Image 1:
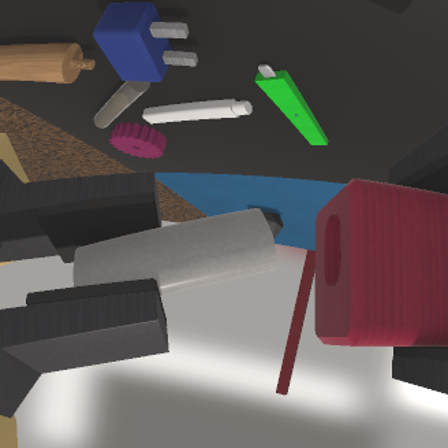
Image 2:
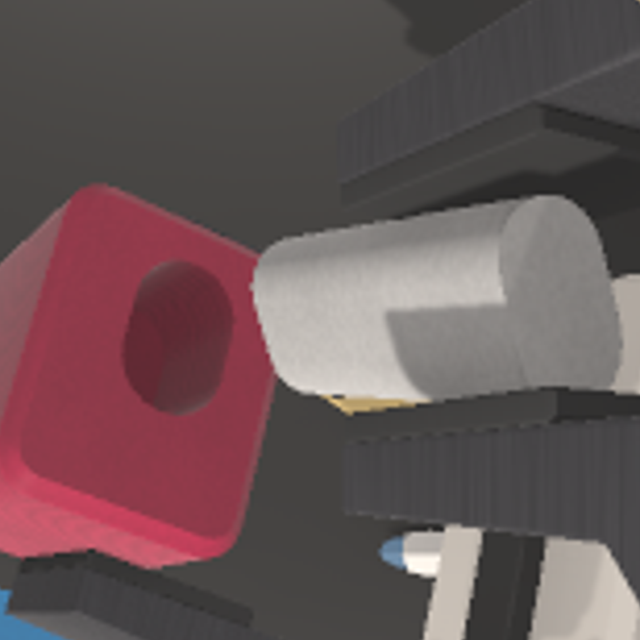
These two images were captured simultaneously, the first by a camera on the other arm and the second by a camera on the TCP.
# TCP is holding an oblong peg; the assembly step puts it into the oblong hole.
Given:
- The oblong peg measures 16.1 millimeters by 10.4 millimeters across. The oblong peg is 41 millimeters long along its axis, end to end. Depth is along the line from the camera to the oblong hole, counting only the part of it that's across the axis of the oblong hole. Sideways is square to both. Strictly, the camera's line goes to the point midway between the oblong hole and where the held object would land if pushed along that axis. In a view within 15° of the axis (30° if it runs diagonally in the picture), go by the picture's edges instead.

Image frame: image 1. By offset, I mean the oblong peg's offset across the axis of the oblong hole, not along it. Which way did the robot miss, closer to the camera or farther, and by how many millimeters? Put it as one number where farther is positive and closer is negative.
-5.8 mm

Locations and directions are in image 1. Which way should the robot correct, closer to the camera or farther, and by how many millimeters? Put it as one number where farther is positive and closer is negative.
+5.8 mm

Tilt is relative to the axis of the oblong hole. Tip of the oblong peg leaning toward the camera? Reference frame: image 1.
No

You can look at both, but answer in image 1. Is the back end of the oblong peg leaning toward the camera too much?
Yes

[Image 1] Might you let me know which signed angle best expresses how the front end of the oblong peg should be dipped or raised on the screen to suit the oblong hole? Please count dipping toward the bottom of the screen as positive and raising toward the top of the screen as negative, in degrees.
+14°

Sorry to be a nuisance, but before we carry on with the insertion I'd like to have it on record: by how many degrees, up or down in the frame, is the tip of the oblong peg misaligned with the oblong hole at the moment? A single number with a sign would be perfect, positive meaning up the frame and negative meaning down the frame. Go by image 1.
+14°

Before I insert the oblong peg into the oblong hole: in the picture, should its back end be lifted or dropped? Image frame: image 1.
Lifted

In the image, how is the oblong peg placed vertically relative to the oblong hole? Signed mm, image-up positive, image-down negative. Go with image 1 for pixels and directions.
+1.6 mm

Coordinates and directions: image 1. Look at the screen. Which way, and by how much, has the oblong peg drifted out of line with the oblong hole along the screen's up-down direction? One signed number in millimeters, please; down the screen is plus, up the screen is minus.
-1.6 mm
